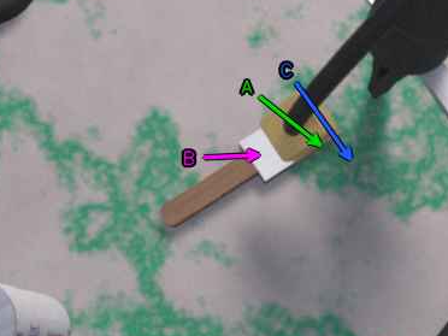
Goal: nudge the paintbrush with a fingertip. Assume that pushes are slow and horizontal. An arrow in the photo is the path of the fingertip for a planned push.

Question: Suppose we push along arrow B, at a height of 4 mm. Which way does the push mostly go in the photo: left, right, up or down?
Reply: right

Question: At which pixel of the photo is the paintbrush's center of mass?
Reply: [257, 160]

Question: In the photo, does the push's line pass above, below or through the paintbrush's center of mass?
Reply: Through it

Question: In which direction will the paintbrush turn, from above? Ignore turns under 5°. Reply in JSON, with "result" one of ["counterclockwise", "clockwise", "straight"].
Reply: {"result": "straight"}
